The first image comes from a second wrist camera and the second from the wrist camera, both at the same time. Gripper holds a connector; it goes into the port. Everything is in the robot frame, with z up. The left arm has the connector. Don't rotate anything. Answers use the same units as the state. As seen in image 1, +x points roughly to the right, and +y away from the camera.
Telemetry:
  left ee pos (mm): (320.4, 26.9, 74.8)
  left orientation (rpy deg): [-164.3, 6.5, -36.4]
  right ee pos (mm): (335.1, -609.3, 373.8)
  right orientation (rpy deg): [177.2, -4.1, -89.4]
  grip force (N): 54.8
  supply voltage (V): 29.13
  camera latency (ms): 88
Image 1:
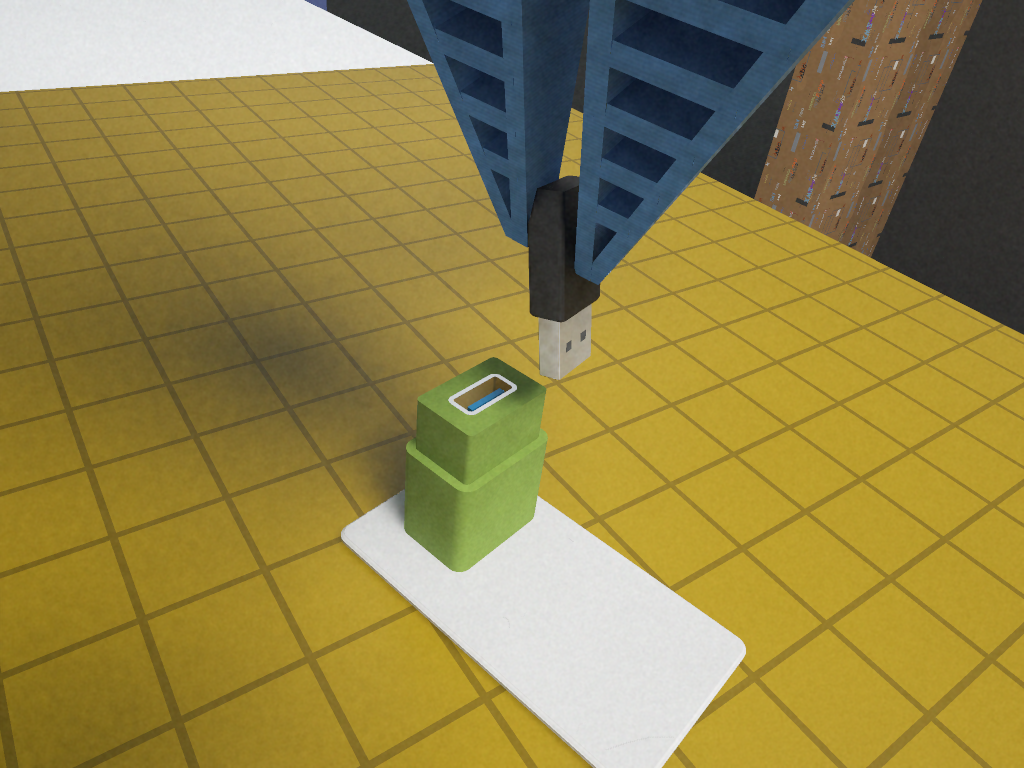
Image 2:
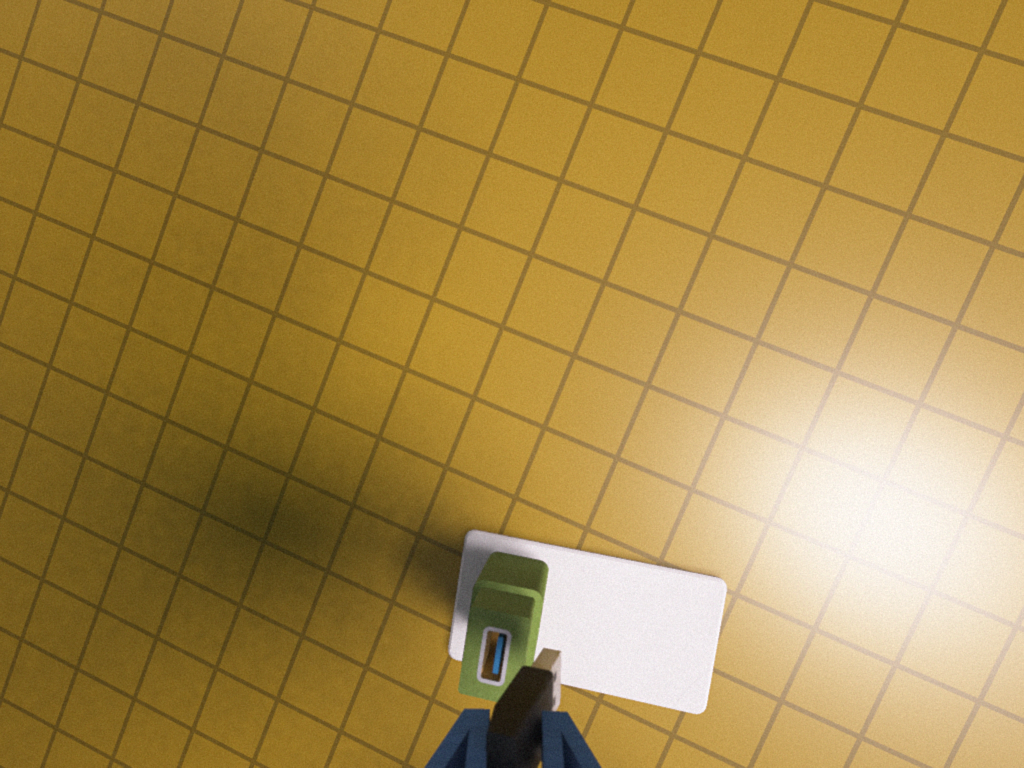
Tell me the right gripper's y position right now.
-609.3
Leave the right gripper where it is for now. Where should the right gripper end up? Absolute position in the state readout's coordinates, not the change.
(335.1, -609.3, 373.8)
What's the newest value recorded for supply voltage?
29.13 V
